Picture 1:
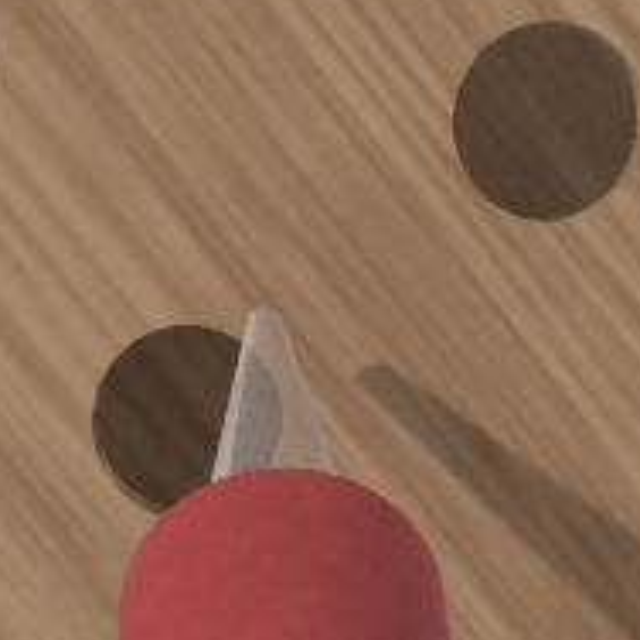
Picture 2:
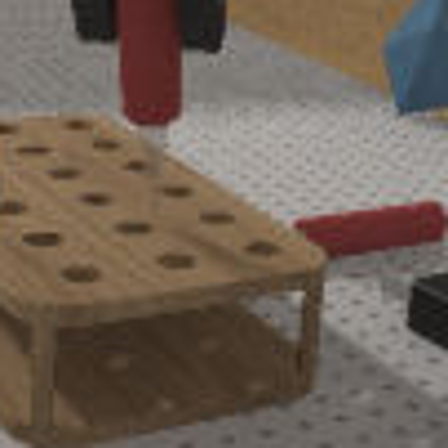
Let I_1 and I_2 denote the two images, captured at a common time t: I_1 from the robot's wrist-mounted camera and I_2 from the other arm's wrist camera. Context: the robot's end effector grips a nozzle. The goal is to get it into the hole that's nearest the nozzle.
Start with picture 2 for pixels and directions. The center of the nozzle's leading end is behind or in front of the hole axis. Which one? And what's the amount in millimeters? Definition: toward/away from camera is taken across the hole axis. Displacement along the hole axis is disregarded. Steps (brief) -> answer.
Tip at (154, 208), hole at (133, 228)
Gap along the axis ≈ 4.1 mm
Pushed straight in, it lands at (154, 223)
Its miss has a component of 5.7 px away from the viewer
Scale that way ≈ 1.34 px/mm
Offset = 5.7 / 1.34 = 4.3 mm
Answer: Behind, 4.3 mm

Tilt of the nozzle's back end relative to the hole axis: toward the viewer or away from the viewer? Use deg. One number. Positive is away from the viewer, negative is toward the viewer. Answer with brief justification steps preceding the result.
If it were straight, the nozzle would be seen about 71° from end-on
It's seen about 50° from end-on
Its back end leans 71 - 50 = 21° toward the viewer, so its tip points away from the viewer
Answer: -21

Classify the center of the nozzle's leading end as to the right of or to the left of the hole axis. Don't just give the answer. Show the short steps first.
Tip at (154, 208), hole at (133, 228)
Gap along the axis ≈ 4.1 mm
Pushed straight in, it lands at (154, 223)
Its miss has a component of 20.0 px to the right
Scale that way ≈ 4.01 px/mm
Offset = 20.0 / 4.01 = 5.0 mm
Answer: Right

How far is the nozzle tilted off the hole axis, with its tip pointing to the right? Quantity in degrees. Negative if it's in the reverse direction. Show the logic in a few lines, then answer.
Tip at (154, 208)
50 mm back along its center line: (149, 36)
If it were straight, that would be at (164, 8)
The difference has a component of 14.0 px to the left
At about 4.33 px/mm, that's 14.0 / 4.33 = 3.2 mm
Its back end leans asin(3.2 / 50) = 4° that way, so its tip points to the right
Answer: +4
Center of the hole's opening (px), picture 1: (188, 422)
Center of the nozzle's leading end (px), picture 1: (264, 321)
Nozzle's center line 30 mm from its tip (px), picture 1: (281, 615)
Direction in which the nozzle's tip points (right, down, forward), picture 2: [-0.04, 0.77, 0.64]
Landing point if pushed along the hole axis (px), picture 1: (264, 318)
